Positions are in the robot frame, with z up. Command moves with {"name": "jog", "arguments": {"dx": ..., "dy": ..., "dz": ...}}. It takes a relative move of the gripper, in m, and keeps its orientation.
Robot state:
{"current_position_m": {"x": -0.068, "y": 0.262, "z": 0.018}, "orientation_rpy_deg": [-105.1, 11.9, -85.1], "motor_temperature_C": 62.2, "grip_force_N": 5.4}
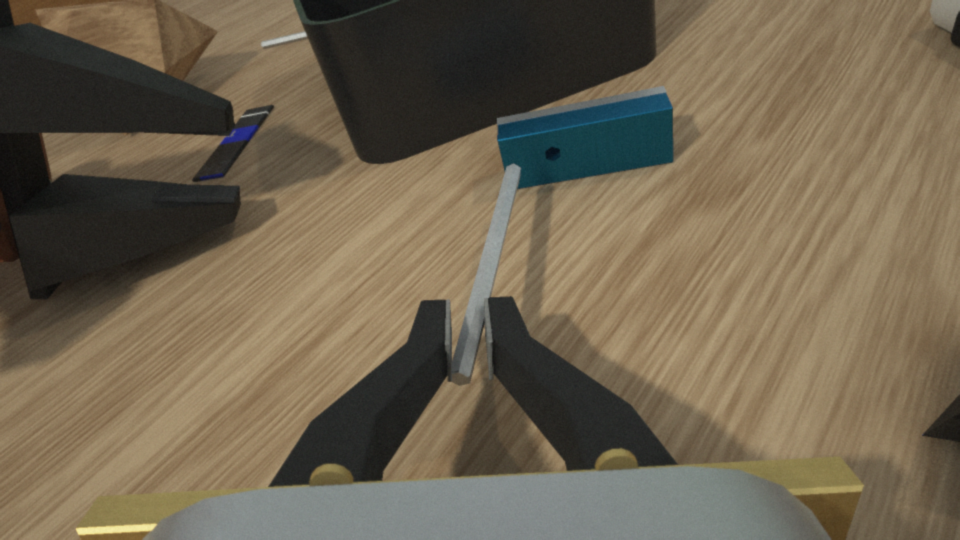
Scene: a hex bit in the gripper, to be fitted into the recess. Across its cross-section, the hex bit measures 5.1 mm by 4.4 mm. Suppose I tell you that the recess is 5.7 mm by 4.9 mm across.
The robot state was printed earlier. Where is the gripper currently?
{"x": -0.068, "y": 0.262, "z": 0.018}
